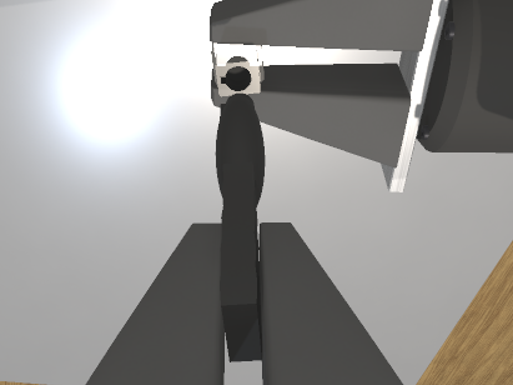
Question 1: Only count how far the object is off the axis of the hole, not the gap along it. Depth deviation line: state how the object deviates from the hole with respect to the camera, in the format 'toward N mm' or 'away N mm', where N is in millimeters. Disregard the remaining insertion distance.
toward 4.8 mm
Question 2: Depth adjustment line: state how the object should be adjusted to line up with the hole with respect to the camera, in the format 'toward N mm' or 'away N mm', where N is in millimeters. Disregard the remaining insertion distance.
away 4.8 mm
